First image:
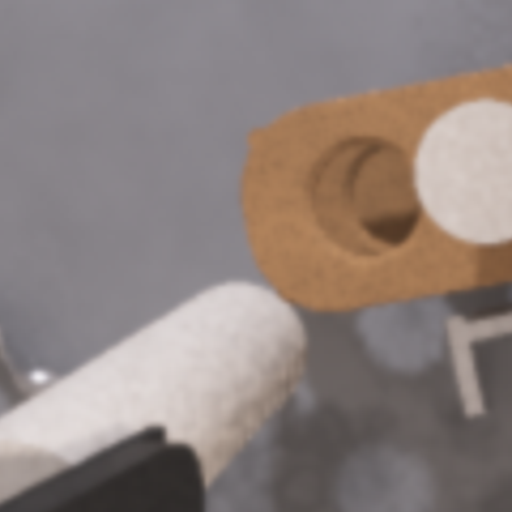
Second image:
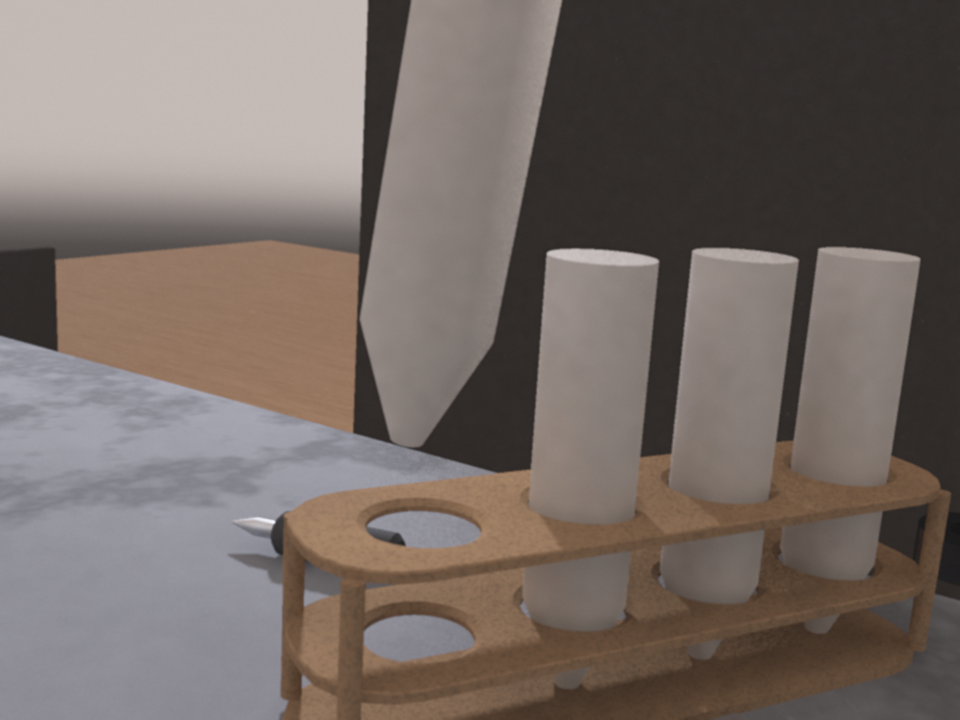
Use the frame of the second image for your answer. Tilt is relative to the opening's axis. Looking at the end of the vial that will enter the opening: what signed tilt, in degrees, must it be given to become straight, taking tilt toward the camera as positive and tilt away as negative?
4°
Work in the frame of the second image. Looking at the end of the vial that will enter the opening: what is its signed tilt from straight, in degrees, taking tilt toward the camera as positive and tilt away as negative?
-4°
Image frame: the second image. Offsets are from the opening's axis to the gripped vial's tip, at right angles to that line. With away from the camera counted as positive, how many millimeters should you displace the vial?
25.7 mm
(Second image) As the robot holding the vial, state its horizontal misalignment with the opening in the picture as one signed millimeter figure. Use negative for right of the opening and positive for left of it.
+4.4 mm
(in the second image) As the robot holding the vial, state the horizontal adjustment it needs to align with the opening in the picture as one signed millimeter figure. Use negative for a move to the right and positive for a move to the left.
-4.4 mm
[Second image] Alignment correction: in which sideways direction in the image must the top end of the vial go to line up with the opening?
Left
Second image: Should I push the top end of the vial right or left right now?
Left
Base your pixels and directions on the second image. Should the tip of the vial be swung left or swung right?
It should be swung right.
